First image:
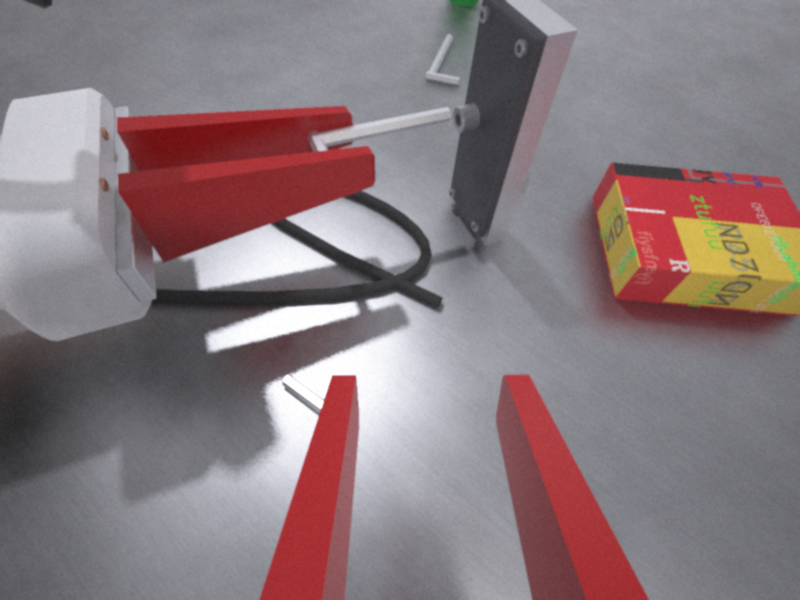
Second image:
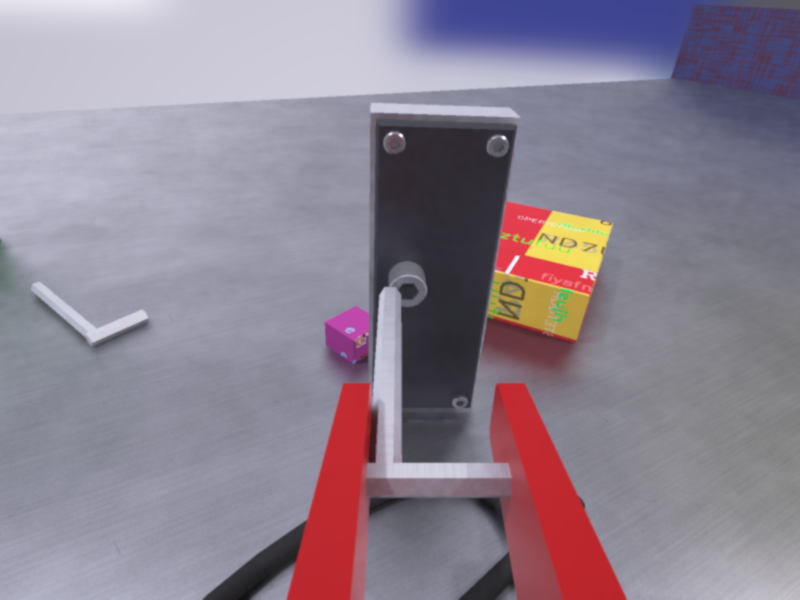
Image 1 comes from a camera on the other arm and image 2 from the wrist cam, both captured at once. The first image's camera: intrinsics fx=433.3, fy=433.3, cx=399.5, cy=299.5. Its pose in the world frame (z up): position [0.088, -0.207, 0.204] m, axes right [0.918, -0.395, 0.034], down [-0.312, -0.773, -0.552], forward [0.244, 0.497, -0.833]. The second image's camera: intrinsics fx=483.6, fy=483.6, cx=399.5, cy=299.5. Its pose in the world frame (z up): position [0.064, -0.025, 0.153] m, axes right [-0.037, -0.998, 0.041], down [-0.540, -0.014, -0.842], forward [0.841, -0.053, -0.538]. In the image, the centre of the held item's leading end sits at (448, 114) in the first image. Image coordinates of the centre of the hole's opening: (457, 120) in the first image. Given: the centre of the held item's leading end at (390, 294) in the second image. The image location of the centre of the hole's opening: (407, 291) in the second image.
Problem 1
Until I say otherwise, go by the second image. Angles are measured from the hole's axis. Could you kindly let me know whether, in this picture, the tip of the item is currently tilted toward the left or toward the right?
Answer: The tip is tilted toward the right.

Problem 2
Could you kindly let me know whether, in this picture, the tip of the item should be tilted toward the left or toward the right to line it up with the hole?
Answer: The tip should be tilted toward the left.

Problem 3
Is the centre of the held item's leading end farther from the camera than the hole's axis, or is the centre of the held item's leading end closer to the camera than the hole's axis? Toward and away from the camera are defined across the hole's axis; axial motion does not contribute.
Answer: closer
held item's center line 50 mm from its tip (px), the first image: (357, 132)
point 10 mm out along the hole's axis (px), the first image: (440, 124)
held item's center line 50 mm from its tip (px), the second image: (386, 405)
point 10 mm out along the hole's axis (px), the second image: (409, 308)
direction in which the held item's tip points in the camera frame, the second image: [0.00, -0.54, 0.84]
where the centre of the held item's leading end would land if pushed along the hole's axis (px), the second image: (390, 290)
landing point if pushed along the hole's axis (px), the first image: (452, 113)

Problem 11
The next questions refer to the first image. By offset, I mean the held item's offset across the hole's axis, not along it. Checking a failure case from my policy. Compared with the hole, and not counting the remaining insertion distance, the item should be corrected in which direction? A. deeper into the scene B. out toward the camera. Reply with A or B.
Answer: B

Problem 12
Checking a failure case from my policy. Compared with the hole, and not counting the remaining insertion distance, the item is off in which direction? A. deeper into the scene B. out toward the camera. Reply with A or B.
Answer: A

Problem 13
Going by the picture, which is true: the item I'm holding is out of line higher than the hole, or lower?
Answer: higher
